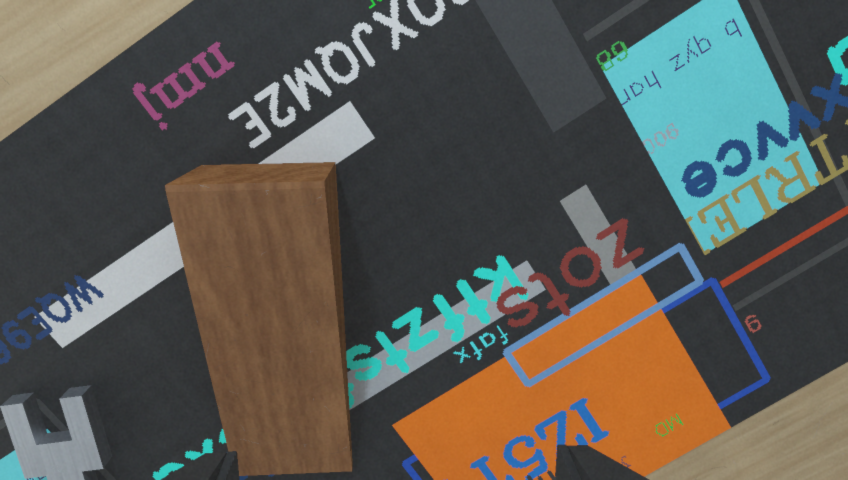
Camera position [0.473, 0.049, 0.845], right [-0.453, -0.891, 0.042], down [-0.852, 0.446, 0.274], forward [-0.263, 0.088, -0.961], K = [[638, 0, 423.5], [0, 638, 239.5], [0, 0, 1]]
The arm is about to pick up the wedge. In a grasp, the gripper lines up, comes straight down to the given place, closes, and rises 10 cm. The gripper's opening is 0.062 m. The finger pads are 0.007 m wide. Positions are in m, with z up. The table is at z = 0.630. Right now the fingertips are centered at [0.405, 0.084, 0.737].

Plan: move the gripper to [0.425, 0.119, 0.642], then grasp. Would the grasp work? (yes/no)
yes
